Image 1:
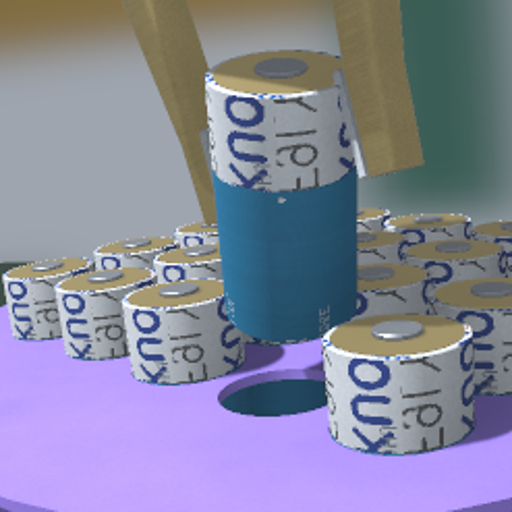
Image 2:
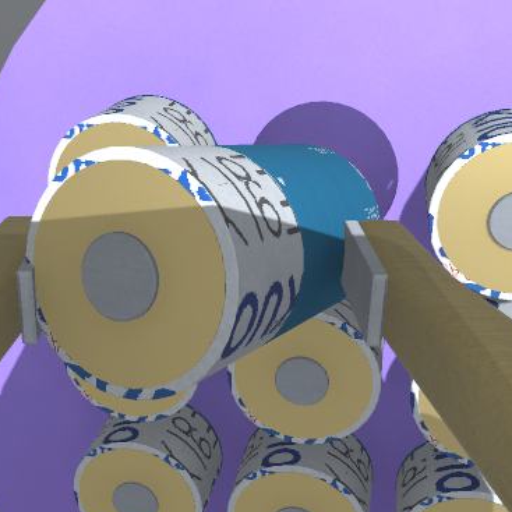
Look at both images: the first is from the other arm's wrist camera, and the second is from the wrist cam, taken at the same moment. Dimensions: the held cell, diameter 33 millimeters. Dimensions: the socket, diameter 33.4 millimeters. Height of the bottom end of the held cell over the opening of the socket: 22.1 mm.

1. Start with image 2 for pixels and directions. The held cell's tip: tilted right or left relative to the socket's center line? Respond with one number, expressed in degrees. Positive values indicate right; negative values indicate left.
+18
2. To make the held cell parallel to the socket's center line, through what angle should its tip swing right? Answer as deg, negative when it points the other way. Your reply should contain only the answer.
-18
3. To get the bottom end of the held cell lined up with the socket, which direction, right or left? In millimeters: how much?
right, 0.2 mm
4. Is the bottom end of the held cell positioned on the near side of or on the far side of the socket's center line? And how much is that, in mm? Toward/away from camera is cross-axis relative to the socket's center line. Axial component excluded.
far side, 4.8 mm
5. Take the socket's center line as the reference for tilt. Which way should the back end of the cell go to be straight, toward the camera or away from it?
Away from the camera, by 7°.
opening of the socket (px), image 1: [282, 391]
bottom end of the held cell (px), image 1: [291, 304]
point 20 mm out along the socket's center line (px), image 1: [274, 316]
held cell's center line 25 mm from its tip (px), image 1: [287, 216]
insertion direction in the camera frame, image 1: [0.07, 0.95, 0.29]
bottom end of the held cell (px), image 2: [299, 227]
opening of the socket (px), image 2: [320, 176]
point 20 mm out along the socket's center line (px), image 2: [310, 203]
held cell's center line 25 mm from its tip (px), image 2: [244, 242]
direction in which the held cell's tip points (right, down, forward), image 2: [0.47, -0.12, 0.87]
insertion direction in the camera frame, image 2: [0.23, -0.35, 0.91]
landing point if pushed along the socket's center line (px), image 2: [312, 195]
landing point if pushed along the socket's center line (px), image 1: [299, 387]
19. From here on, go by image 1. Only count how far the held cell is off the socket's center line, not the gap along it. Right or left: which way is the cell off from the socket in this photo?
It's off to the right.
